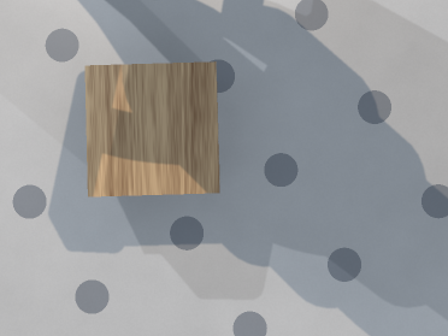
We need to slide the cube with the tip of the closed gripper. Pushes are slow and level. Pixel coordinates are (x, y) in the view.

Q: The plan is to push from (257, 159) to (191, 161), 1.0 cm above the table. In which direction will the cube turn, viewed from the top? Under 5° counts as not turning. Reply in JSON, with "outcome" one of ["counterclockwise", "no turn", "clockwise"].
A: {"outcome": "clockwise"}
